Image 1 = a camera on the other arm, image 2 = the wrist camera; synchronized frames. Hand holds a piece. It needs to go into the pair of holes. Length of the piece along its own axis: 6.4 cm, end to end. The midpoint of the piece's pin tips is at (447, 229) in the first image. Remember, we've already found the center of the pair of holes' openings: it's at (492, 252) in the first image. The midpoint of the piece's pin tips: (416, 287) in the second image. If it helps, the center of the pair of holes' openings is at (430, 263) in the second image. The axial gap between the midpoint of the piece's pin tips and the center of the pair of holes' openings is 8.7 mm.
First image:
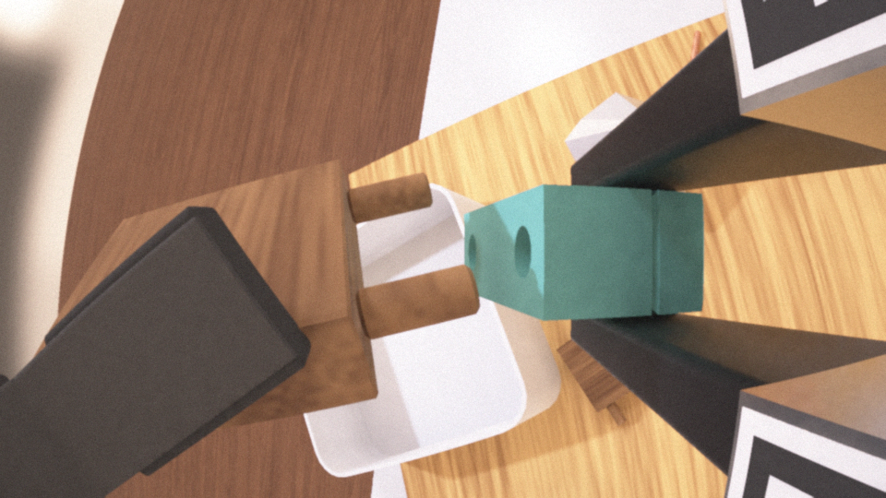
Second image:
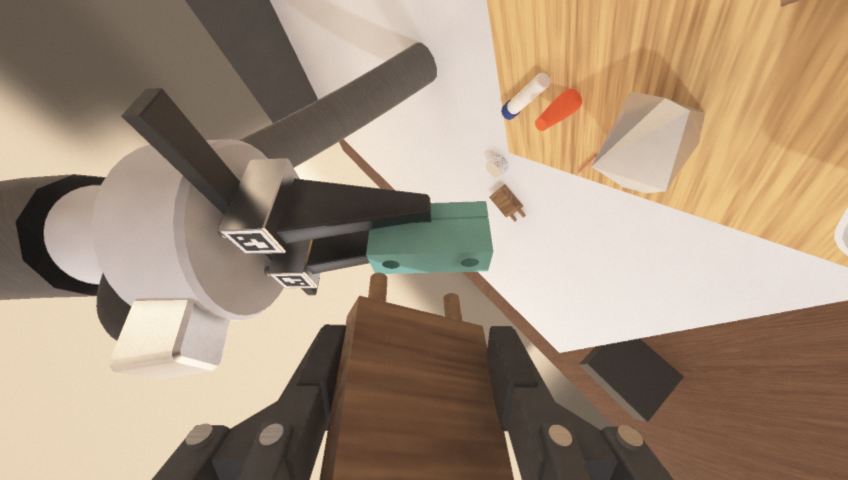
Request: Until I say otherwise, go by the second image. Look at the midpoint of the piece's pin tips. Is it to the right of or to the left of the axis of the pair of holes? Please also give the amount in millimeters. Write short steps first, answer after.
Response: Tip at (416, 287), pair of holes at (430, 263)
Gap along the axis ≈ 8.7 mm
Pushed straight in, it lands at (417, 268)
Its miss has a component of 13.1 px to the left
Scale that way ≈ 2.41 px/mm
Offset = 13.1 / 2.41 = 5.4 mm
Answer: Left, 5.4 mm

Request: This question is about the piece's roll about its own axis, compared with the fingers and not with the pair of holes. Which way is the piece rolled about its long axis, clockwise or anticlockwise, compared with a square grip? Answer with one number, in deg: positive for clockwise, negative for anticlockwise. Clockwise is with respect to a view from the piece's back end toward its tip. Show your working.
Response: Across its tip, its midline runs from (371, 274) to (457, 298)
Square in the fingers, that would run from (368, 288) to (464, 286)
So it's rolled about 26° clockwise
Answer: 26

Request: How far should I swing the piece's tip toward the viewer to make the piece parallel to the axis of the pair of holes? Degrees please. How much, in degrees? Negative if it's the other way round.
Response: 14

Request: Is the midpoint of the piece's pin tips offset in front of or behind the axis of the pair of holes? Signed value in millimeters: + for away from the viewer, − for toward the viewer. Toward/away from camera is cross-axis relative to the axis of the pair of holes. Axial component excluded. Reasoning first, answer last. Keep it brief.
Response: The second image: tip at (416, 287), pair of holes at (430, 263)
The first image: tip at (447, 229), pair of holes at (492, 252)
Let g be the gap along the axis, d the offset away from the second image's camera, and s the offset to the right in the second image
s ≈ -5.5 mm
In the second image it looks 9.5 mm out along the axis: 0.88 g + 0.47 d + 0.01 s = 9.5
In the first image it looks -3.6 mm across the axis (down is positive): -1.0 d - 0.06 s = -3.6
Solving: g = 8.8 mm, d = 3.9 mm
Answer: 3.9

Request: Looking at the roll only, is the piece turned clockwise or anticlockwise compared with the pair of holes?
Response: Clockwise

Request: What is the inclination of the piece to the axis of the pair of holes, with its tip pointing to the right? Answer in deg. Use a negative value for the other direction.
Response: -2

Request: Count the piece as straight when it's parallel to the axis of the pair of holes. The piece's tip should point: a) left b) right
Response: b

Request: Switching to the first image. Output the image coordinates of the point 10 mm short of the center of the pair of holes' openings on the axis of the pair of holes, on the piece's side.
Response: (434, 252)

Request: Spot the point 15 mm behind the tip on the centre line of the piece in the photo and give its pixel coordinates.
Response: (353, 251)

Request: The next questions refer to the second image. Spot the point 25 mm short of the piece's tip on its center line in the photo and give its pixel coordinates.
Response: (418, 346)

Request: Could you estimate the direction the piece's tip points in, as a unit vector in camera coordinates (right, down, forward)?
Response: [-0.04, -0.69, 0.72]

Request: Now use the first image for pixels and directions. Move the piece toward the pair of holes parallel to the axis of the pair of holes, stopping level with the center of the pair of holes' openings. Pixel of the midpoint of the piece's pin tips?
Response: (501, 230)

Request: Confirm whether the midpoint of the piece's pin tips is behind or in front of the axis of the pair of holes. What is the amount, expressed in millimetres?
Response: In front, 5.6 mm
